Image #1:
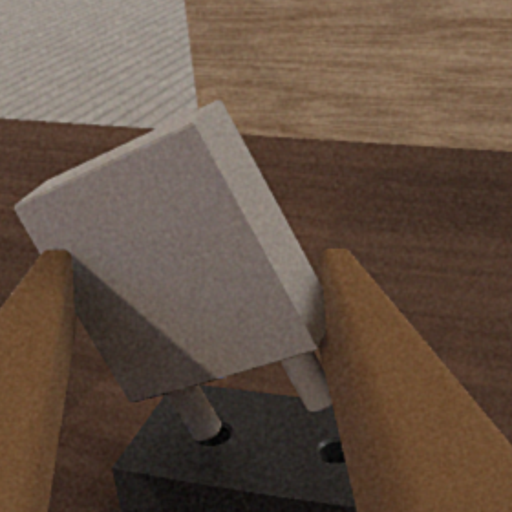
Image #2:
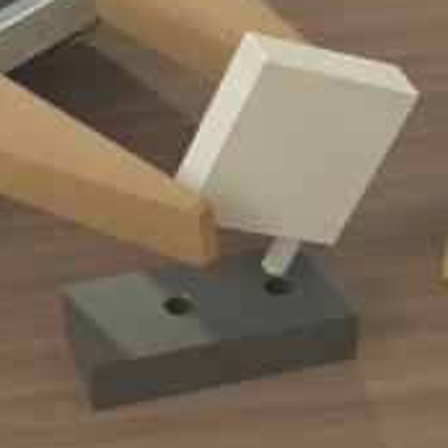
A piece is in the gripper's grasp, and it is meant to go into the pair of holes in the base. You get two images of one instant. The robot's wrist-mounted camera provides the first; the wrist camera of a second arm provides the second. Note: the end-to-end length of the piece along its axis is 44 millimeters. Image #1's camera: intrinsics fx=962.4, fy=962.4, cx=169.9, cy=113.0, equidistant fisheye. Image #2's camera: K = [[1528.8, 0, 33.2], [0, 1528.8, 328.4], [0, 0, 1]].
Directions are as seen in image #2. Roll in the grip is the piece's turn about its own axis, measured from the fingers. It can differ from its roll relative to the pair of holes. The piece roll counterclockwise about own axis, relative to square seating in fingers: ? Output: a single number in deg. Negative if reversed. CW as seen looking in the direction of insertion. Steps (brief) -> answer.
Across its leading end, its midline runs from (171, 254) to (281, 271)
Square in the fingers, that would run from (185, 273) to (266, 253)
So it's rolled about 26° clockwise
Answer: -26
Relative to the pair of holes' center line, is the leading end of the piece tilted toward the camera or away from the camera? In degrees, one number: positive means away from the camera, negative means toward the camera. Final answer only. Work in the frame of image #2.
-8
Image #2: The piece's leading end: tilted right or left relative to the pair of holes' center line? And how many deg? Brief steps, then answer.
Leading end at (227, 263)
30 mm back along its center line: (298, 129)
If it were straight, that would be at (231, 128)
The difference has a component of 67.6 px right
At about 5.81 px/mm, that's 67.6 / 5.81 = 11.6 mm
Its top leans asin(11.6 / 30) = 23° that way, so its leading end points left
Answer: Left, 23°
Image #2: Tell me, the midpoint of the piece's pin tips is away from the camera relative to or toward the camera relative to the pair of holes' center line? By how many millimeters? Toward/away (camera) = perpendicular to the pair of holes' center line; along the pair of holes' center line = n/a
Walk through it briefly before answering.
Image #2: leading end at (227, 263), pair of holes at (229, 294)
Image #1: leading end at (264, 419), pair of holes at (273, 442)
Let g be the gap along the axis, d the offset away from image #2's camera, and s the offset to the right in image #2
s ≈ -0.6 mm
In image #2 it looks 5.9 mm out along the axis: 0.76 g + 0.65 d = 5.9
In image #1 it looks 3.3 mm out along the axis: 0.79 g - 0.47 d + 0.4 s = 3.3
Solving: g = 5.8 mm, d = 2.3 mm
Answer: Away, 2.3 mm
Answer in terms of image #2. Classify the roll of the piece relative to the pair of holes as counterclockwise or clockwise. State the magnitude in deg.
Counterclockwise, 1°
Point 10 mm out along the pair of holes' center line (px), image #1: (268, 387)
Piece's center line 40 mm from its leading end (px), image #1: (126, 179)
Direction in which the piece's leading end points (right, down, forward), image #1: [0.48, 0.87, 0.10]
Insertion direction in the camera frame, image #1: [0.13, 0.94, 0.31]
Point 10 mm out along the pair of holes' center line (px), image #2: (230, 253)
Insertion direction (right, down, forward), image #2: [0.06, 0.75, 0.66]
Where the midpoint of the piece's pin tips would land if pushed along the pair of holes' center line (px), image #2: (226, 287)
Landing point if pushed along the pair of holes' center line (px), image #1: (267, 451)
